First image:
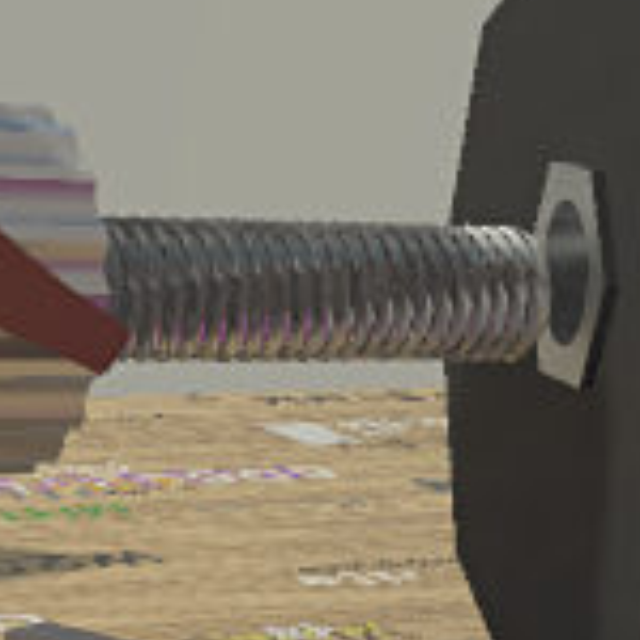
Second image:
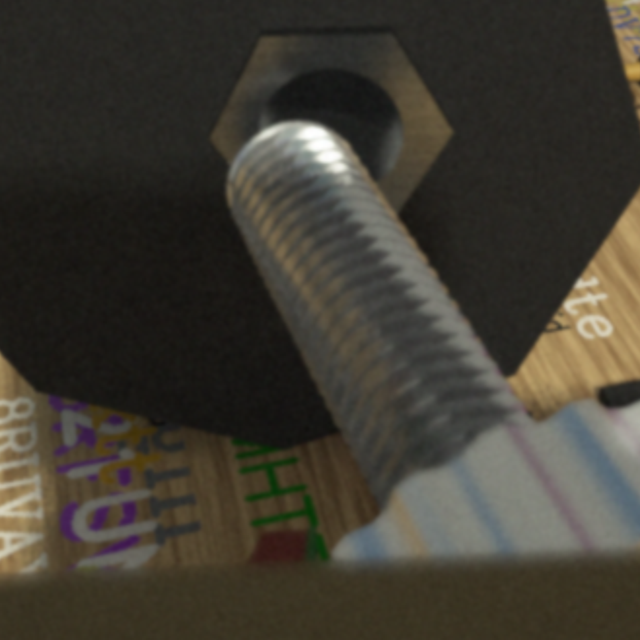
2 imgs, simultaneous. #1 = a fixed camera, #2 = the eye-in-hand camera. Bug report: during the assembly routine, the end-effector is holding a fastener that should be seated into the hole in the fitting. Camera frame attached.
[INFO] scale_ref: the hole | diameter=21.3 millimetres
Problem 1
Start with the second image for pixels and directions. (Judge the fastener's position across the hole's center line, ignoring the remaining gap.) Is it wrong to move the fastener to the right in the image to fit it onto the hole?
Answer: No

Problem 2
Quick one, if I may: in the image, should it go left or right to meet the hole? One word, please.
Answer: right

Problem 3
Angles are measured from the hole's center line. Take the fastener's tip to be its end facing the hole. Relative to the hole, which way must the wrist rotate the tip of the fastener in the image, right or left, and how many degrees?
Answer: Right, 18 degrees

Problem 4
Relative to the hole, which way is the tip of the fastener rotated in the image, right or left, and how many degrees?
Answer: Left, 18 degrees

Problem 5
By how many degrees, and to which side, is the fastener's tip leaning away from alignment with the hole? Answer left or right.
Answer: 18 degrees, left

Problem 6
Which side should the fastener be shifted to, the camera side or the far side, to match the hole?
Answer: The camera side, 4.2 mm.

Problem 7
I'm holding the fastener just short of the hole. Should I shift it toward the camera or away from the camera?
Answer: I should shift it toward the camera.

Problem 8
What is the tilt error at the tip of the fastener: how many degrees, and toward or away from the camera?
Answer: 3° away from the camera

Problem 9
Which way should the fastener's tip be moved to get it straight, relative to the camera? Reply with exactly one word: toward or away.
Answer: toward
